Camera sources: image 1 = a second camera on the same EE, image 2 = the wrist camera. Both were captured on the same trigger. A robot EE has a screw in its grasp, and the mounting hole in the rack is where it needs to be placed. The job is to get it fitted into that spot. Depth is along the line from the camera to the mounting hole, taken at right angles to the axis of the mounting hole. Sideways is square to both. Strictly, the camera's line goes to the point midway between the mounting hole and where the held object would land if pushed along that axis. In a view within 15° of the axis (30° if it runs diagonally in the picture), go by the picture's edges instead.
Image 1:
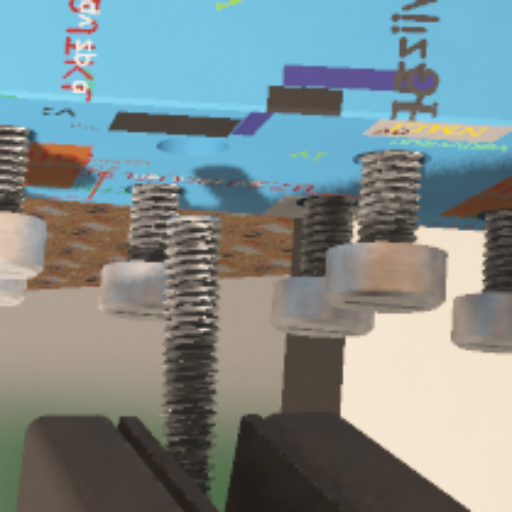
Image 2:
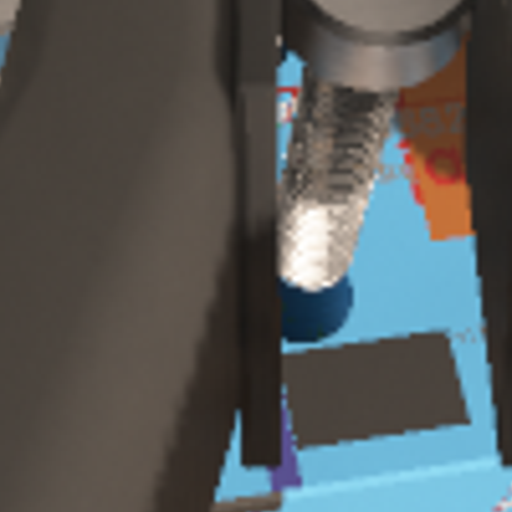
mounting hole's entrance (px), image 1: (192, 146)
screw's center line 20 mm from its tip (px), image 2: (341, 119)

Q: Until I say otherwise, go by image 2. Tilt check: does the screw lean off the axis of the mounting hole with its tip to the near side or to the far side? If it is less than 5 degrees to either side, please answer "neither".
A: neither
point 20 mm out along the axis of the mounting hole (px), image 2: (345, 172)
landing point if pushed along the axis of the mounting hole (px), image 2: (291, 299)
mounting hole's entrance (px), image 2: (300, 293)

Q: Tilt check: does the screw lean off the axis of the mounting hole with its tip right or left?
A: right
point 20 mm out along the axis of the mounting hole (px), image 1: (178, 319)
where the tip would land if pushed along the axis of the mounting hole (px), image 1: (199, 146)
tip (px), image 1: (193, 220)
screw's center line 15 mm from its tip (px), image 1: (190, 352)
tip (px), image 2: (310, 250)

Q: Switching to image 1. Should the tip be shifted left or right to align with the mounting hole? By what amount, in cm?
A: 0.08 cm left

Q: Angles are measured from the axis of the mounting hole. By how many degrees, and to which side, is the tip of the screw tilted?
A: 3° to the left

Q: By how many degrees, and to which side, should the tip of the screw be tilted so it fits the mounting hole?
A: 3° to the right
